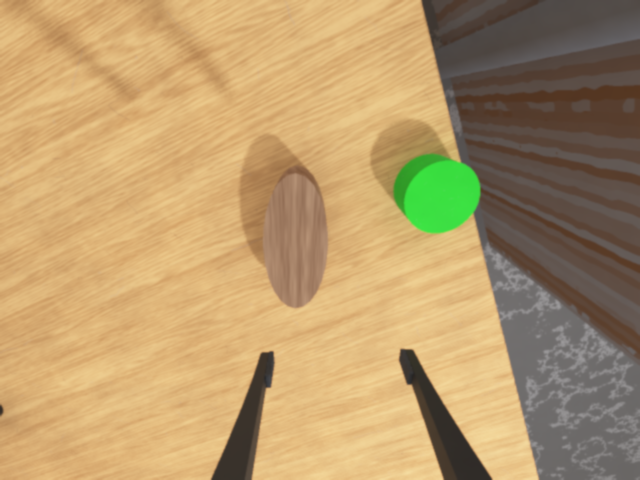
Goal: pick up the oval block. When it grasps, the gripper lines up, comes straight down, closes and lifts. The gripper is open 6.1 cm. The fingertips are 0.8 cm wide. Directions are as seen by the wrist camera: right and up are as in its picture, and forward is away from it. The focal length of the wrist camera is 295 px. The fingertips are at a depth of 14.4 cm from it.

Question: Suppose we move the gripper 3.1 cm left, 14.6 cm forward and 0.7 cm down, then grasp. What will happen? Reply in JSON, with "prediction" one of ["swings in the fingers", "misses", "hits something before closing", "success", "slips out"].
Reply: {"prediction": "misses"}

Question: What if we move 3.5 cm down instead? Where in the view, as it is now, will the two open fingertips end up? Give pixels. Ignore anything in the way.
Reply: (274, 428) and (399, 425)

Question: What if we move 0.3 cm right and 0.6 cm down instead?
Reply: (280, 369) and (404, 366)

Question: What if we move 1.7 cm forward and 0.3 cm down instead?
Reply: (279, 349) and (391, 346)

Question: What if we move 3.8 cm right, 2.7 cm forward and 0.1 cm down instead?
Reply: (347, 340) and (452, 338)
